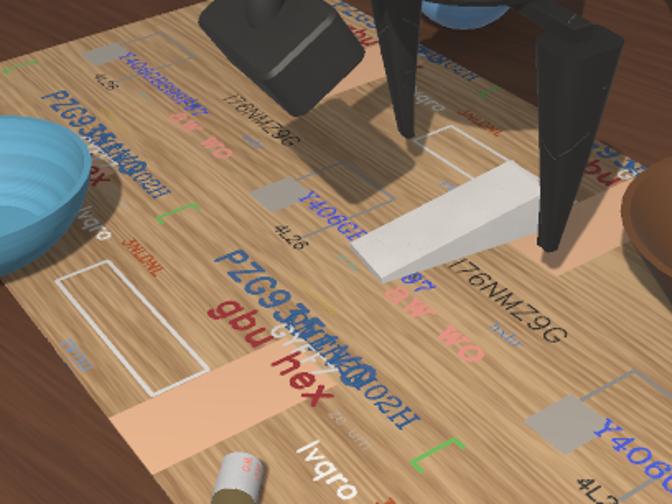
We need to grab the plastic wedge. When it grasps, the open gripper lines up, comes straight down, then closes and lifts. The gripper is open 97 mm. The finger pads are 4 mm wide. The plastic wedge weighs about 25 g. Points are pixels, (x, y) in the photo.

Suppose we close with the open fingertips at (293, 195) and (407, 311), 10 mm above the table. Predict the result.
The fingers miss it, and close on air.
